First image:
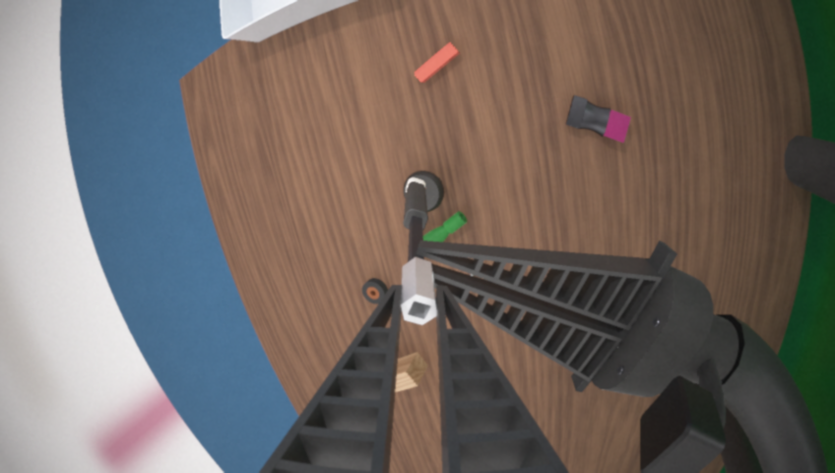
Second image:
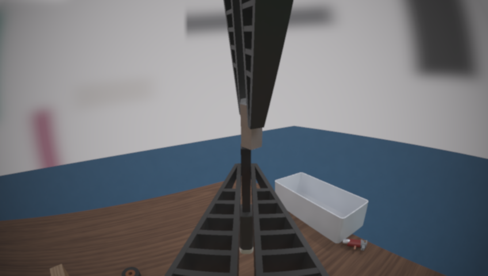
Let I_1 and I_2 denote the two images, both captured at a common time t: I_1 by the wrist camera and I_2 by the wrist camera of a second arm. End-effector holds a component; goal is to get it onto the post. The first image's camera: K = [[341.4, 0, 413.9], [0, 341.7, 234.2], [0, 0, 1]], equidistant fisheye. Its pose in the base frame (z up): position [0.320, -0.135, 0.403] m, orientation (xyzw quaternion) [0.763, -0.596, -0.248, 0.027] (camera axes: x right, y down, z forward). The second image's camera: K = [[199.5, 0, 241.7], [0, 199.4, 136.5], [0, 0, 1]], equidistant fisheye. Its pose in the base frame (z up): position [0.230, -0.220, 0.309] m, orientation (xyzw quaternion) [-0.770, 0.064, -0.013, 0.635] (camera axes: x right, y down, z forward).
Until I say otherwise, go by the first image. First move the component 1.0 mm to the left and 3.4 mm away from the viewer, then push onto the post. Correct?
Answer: No. Twist the component 3 deg anticlockwise, as seen from its back end. Then make that move, and push it straight on.
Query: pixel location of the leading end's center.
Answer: (418, 270)
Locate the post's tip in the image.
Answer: (415, 276)
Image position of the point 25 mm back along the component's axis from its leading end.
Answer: (419, 306)
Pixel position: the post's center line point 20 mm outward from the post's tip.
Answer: (415, 303)
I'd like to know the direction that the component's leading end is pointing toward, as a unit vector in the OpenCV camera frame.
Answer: [-0.01, -0.42, 0.91]
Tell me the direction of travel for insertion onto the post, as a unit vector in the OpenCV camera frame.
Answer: [0.00, -0.42, 0.91]
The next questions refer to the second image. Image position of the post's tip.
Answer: (245, 145)
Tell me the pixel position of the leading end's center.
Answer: (251, 143)
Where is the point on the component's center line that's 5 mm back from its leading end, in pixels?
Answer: (251, 136)
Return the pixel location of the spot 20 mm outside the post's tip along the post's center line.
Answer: (245, 115)
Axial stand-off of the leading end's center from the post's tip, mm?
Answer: 1.0 mm
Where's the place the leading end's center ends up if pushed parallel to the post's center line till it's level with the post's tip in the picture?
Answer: (251, 144)
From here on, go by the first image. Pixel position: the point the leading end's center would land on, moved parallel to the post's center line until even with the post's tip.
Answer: (418, 269)
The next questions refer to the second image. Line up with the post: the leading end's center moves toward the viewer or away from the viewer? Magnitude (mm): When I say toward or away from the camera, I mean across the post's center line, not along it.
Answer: toward, 0.2 mm
